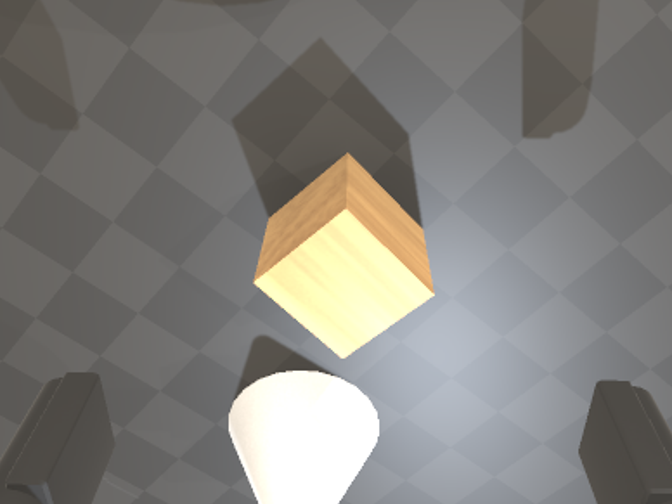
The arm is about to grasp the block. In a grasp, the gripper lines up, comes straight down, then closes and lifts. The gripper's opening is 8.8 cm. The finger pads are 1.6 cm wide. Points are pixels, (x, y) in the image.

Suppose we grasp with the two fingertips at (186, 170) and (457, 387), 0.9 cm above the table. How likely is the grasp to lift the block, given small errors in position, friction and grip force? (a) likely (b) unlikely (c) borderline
a
